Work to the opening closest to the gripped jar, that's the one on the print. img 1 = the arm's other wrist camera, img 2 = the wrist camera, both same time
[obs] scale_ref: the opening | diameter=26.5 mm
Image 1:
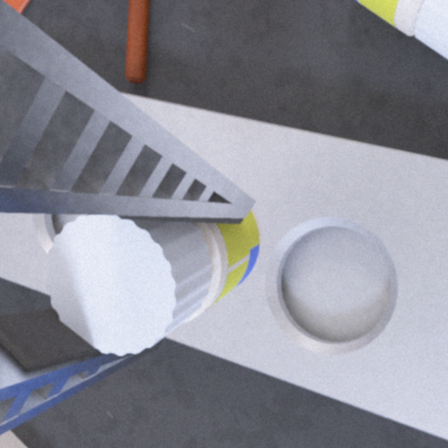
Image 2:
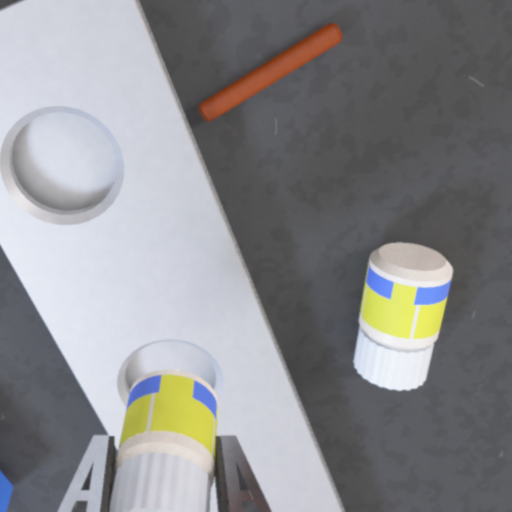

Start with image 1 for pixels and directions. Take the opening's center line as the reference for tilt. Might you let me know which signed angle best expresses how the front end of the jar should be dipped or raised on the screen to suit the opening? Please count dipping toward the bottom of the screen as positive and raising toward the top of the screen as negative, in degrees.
+11.3°
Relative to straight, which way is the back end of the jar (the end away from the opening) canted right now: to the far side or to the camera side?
Camera side
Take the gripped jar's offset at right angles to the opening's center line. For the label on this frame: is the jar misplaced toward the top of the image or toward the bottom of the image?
Top
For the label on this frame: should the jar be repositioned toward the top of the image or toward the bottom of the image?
Bottom
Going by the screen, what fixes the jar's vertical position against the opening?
Bring it lower
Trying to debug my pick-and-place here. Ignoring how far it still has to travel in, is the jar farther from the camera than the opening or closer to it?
Farther
